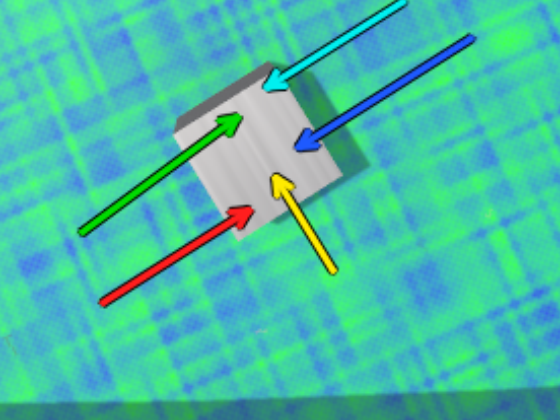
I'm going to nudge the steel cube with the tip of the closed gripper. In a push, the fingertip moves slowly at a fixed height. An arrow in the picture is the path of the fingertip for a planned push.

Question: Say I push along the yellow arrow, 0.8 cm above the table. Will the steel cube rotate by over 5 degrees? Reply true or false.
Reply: false
